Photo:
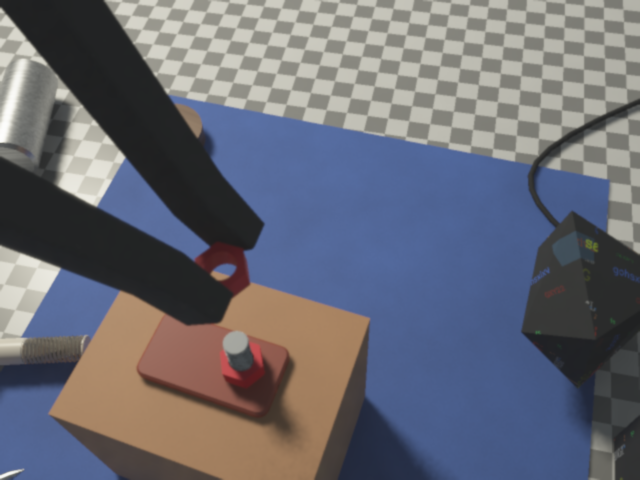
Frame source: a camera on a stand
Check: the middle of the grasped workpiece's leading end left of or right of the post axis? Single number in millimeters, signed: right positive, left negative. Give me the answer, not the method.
+2.8
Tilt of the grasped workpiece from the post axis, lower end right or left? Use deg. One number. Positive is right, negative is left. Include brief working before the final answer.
Lower end at (225, 277)
10 mm back along its center line: (217, 259)
If it were straight, that would be at (219, 258)
The difference has a component of 2.1 px left
At about 3.98 px/mm, that's 2.1 / 3.98 = 0.5 mm
Its top leans asin(0.5 / 10) = 3° that way, so its lower end points right
So: +3
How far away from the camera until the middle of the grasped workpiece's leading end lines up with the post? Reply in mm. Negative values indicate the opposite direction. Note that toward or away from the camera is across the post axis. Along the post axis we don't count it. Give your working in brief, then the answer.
Lower end at (225, 277), post at (235, 342)
Gap along the axis ≈ 31.2 mm
Pushed straight on, it lands at (240, 329)
Its miss has a component of 10.9 px away from the camera
Scale that way ≈ 2.96 px/mm
Offset = 10.9 / 2.96 = 3.7 mm
So: -3.7
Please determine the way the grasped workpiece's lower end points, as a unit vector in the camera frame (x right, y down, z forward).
[0.08, 0.51, 0.85]
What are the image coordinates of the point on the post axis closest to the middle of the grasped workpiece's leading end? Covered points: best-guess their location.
(218, 292)
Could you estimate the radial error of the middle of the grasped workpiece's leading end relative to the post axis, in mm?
4.6 mm
